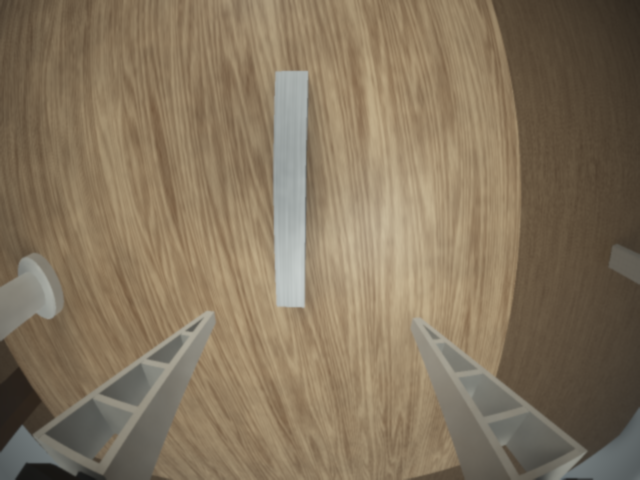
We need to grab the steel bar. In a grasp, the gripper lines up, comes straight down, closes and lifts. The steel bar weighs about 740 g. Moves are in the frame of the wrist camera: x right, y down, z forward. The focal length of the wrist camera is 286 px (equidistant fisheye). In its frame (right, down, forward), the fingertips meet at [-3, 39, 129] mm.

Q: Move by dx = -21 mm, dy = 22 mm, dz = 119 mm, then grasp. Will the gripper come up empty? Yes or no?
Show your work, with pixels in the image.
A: Open fingertips: [240, 306] and [346, 310]
Their height above the table: 11 mm
Way in: clear.
Between the pads: nothing. They close 6 mm to the side of it.
Answer: Yes
